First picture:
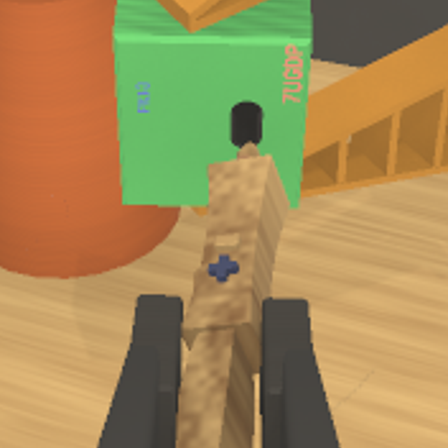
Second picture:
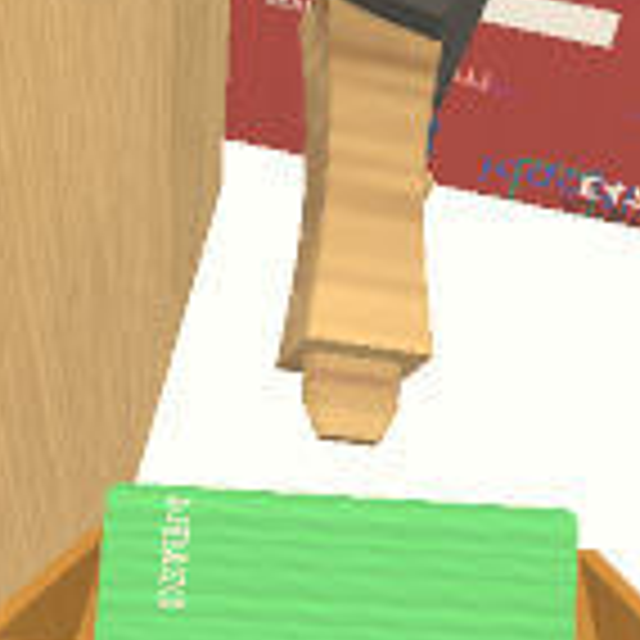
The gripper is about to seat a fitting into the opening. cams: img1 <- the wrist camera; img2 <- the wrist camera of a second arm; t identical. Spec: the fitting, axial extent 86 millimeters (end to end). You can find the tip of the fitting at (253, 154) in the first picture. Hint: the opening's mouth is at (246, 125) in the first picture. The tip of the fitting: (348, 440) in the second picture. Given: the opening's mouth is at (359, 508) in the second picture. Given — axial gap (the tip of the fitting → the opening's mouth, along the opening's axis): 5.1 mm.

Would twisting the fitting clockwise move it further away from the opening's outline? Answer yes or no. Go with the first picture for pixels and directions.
No
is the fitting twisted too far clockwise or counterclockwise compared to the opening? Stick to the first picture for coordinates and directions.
counterclockwise
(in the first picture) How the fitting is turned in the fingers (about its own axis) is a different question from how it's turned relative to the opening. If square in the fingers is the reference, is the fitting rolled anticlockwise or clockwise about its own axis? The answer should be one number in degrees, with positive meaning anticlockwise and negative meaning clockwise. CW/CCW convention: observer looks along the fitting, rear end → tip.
+18
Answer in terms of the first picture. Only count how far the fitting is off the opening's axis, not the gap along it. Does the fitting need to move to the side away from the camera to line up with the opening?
No
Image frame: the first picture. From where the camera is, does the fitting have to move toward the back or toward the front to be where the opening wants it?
front
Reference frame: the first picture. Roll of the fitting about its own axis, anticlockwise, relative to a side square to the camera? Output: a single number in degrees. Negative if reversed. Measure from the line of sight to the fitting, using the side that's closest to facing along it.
+22
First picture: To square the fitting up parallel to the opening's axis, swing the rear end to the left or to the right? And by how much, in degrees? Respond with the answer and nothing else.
right, 6 degrees
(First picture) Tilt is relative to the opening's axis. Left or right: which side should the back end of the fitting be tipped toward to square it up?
Right
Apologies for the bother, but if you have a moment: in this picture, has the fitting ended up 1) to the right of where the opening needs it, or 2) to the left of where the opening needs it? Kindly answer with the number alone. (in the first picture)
1
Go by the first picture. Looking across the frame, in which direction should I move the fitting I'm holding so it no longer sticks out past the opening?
To the left.
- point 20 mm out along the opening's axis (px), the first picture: (245, 222)
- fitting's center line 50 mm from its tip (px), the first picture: (213, 439)
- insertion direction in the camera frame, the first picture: [0.03, -0.71, 0.70]
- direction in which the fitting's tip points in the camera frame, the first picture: [0.13, -0.71, 0.69]
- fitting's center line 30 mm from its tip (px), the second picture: (369, 85)
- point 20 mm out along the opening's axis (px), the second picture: (374, 258)
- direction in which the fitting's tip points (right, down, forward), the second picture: [-0.06, 0.97, -0.23]
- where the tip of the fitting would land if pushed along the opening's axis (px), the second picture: (344, 506)
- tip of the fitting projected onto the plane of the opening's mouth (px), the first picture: (253, 131)
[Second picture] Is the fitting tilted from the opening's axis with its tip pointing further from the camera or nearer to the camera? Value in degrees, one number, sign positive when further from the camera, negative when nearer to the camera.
-6
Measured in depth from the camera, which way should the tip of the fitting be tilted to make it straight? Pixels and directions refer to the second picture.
Away from the camera
